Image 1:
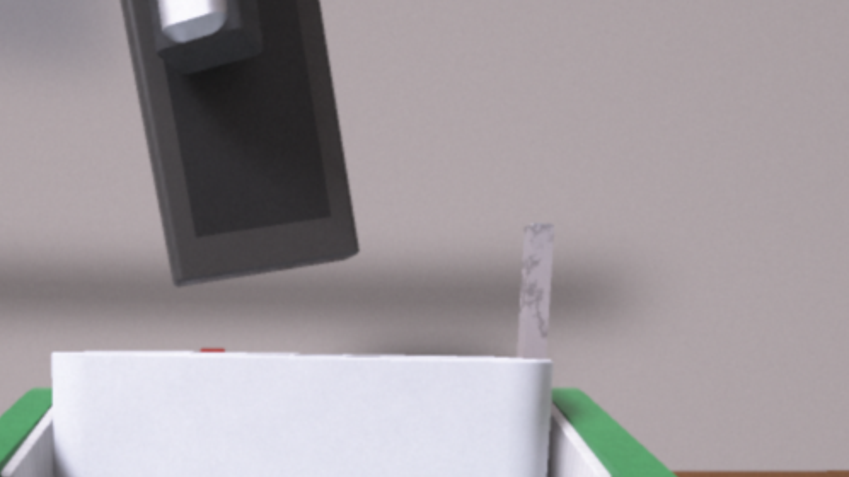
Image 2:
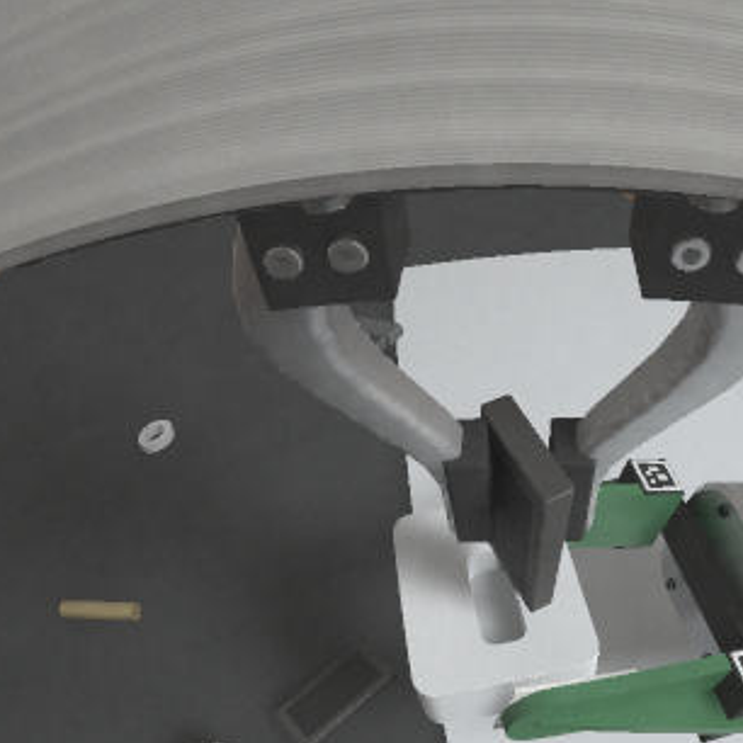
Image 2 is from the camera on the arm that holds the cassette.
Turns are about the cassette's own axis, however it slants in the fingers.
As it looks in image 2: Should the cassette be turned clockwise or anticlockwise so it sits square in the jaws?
clockwise
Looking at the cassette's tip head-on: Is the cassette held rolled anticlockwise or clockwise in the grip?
clockwise
